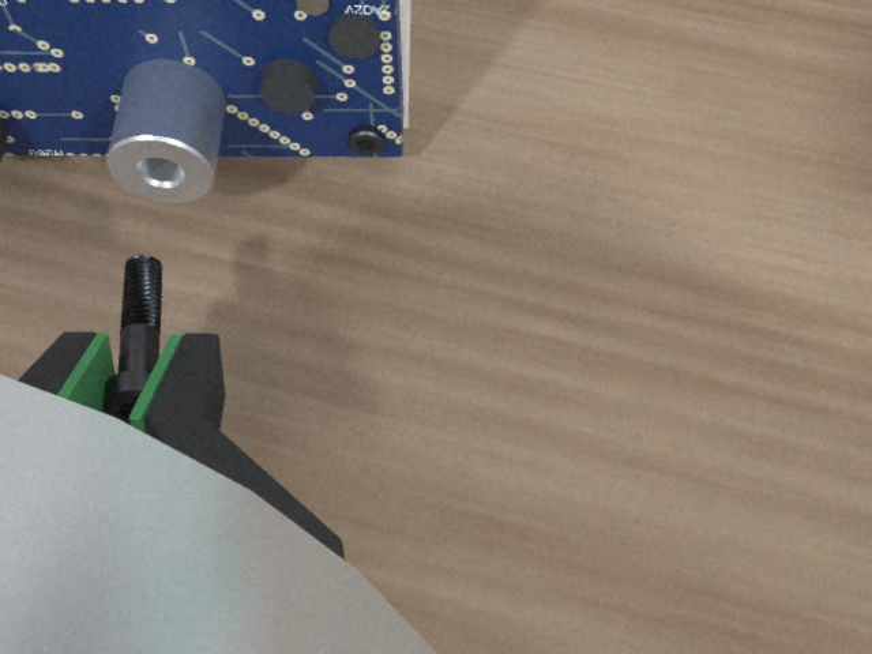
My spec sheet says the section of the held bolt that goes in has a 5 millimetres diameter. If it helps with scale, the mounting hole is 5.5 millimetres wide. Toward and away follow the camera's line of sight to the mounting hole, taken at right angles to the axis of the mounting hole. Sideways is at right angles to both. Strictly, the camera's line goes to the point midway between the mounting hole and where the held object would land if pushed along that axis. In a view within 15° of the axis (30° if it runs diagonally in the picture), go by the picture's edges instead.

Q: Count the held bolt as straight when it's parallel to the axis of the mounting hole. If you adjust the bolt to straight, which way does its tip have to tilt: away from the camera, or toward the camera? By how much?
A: Toward the camera, 8 degrees

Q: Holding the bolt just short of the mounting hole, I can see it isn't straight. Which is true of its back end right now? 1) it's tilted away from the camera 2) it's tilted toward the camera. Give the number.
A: 2

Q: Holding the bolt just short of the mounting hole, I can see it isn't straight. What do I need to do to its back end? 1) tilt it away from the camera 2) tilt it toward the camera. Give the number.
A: 1

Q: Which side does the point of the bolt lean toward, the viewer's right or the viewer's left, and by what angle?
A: The viewer's left, 6°

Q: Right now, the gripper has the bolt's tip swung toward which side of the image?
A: Left

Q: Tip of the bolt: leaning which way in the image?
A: Left
